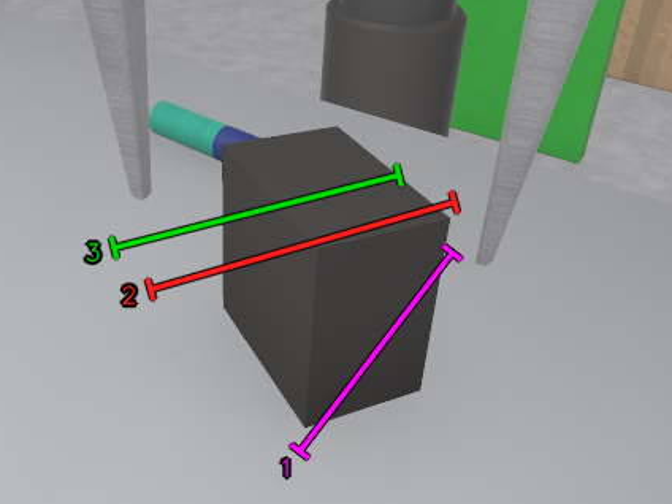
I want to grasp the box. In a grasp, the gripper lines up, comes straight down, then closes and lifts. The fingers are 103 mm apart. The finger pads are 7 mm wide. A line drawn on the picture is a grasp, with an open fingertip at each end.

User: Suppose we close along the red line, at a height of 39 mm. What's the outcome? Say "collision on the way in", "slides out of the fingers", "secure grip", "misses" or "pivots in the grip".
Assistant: secure grip
